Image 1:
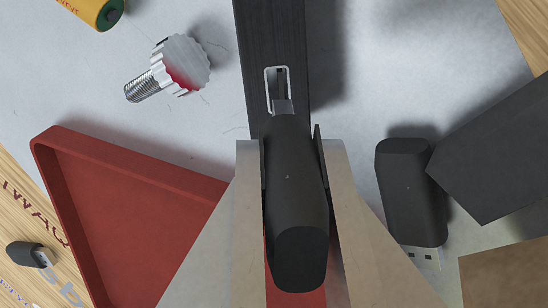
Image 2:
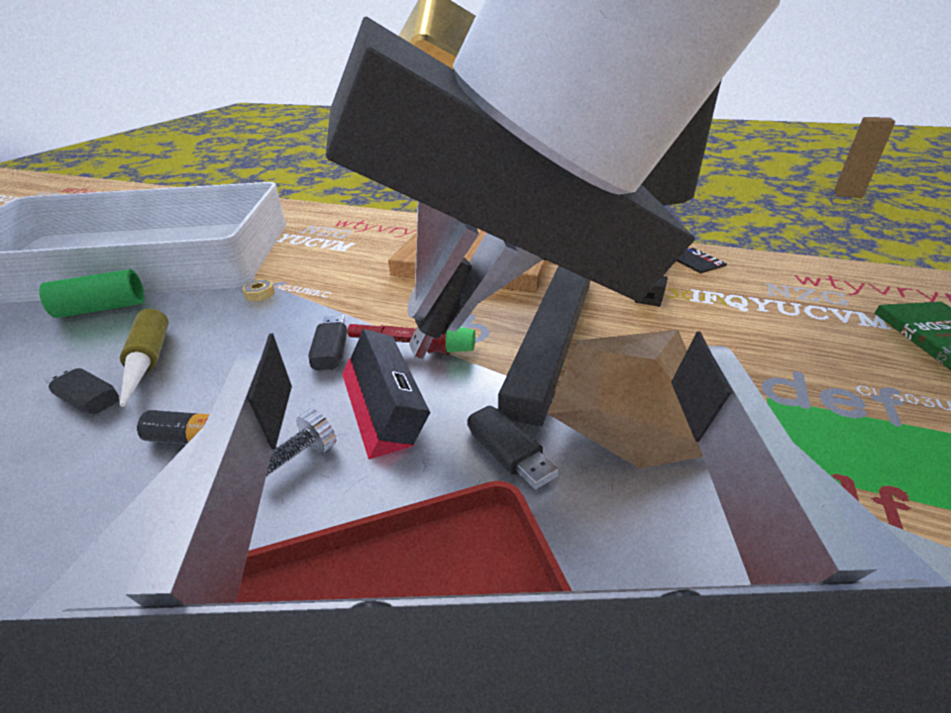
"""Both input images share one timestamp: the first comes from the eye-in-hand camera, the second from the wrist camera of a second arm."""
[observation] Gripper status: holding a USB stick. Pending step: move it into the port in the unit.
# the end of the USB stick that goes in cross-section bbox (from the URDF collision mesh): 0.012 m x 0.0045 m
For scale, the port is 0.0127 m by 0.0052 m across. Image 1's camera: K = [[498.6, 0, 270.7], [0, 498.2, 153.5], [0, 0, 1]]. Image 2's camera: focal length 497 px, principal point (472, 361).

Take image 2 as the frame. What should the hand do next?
Swing the USB stick's tail end 2° toward the viewer, pivoting on its tip. Roll it 7° anticlockwise, as seen from its tail end. Then push it straight in.
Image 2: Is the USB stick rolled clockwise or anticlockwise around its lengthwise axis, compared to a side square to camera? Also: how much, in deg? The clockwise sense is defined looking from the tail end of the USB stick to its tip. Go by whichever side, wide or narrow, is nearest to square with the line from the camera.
Anticlockwise, 22°
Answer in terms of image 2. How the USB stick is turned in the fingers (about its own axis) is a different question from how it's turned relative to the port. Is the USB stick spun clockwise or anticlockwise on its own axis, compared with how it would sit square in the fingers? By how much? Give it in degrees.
0°
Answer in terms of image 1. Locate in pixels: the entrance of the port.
(278, 90)
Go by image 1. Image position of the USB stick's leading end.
(281, 121)
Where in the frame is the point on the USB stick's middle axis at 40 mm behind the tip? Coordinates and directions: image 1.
(297, 237)
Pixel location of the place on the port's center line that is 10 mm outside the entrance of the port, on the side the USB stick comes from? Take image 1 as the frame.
(280, 109)
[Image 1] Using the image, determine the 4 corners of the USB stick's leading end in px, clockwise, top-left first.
(272, 98), (291, 98), (289, 143), (270, 143)
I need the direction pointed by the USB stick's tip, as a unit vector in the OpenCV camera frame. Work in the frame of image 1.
[-0.05, -0.54, 0.84]
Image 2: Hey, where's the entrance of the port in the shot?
(401, 381)
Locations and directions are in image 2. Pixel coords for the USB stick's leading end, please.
(415, 351)
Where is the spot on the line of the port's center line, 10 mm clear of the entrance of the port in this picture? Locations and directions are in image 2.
(410, 363)
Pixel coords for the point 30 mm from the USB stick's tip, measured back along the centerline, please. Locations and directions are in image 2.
(444, 291)
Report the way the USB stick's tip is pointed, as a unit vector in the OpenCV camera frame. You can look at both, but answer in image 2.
[-0.44, 0.84, 0.33]
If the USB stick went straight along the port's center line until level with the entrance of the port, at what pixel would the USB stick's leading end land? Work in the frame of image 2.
(401, 380)
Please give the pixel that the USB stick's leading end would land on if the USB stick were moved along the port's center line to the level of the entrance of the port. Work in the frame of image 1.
(277, 89)
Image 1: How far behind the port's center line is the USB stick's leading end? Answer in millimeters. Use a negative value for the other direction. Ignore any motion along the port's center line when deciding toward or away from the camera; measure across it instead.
0
